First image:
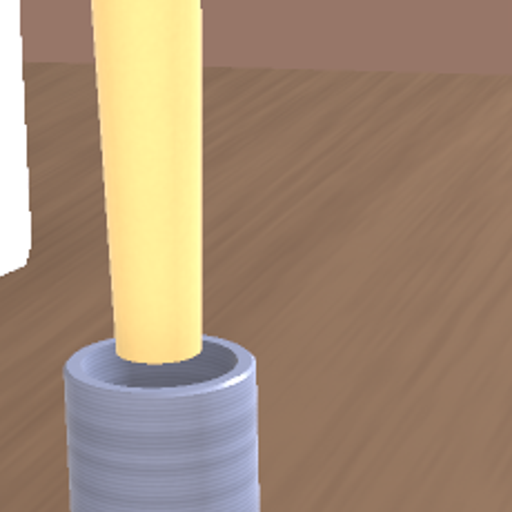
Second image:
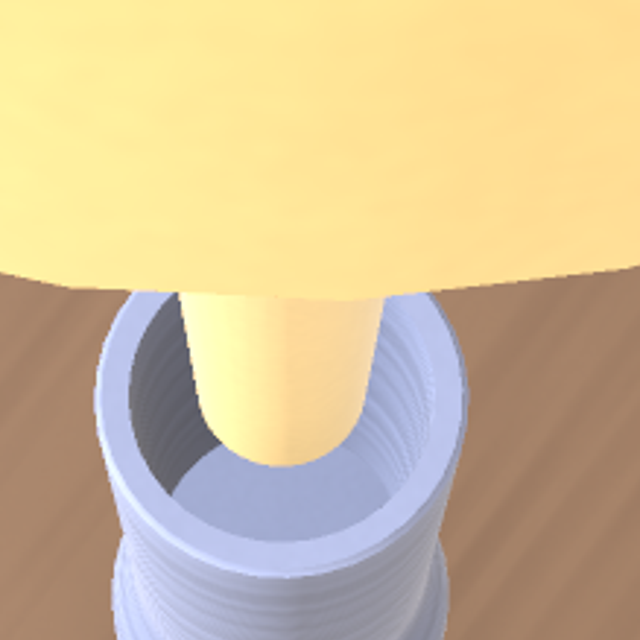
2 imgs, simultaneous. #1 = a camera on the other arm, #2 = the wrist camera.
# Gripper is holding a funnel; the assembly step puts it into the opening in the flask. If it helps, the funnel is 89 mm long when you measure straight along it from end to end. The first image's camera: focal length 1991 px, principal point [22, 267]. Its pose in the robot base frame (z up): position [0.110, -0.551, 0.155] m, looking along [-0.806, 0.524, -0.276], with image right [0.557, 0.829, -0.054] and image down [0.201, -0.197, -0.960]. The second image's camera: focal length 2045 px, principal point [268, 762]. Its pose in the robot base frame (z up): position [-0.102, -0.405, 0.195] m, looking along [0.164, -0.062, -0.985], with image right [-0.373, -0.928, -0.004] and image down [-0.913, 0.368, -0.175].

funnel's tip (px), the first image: [158, 349]
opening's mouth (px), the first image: [159, 361]
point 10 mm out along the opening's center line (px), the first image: [156, 277]
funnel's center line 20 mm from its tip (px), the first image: [152, 179]
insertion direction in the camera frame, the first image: [0.05, 0.96, 0.28]
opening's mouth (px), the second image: [281, 394]
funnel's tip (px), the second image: [281, 385]
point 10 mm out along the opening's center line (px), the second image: [282, 328]
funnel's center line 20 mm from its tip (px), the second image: [282, 238]
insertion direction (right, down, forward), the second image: [0.00, 0.18, 0.98]
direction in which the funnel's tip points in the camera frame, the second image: [0.00, 0.18, 0.98]
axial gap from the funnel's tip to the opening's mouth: 1.4 mm
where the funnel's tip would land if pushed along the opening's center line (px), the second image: [281, 394]
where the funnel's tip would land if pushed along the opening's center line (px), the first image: [159, 361]
